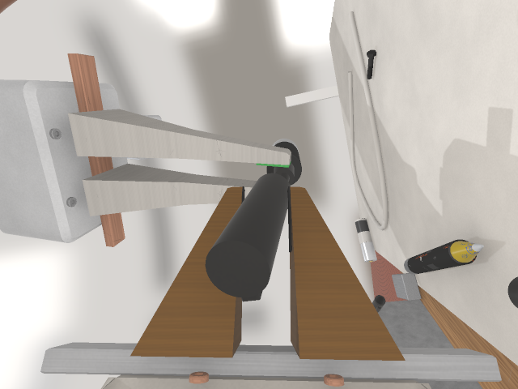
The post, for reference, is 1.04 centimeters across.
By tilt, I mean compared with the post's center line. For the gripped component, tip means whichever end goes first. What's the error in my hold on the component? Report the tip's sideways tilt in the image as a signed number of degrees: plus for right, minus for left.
6.2°
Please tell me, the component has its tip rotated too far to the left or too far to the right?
Too far to the right.
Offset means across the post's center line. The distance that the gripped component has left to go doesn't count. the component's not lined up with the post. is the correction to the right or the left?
to the right
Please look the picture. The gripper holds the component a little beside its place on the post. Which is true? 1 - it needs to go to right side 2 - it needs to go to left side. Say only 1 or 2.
1
